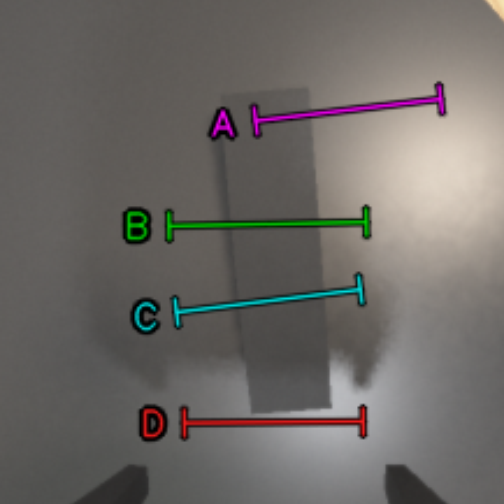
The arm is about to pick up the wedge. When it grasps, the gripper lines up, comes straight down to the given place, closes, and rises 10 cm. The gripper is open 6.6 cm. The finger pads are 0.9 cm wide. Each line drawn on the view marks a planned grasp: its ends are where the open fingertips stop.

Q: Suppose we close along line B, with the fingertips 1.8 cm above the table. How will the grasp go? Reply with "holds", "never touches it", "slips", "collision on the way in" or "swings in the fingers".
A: never touches it
